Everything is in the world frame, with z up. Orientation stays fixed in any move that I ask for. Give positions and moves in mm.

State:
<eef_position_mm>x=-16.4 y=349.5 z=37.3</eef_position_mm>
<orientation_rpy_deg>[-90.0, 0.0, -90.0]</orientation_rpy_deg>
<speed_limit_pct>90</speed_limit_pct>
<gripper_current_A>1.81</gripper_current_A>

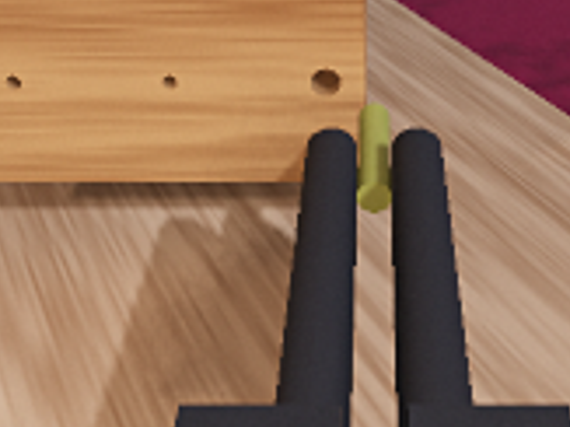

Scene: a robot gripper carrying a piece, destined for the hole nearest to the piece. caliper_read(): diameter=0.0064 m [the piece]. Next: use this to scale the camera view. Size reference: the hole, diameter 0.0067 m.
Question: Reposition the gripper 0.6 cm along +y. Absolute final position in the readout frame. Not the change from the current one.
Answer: x=-16.4 y=355.5 z=37.3
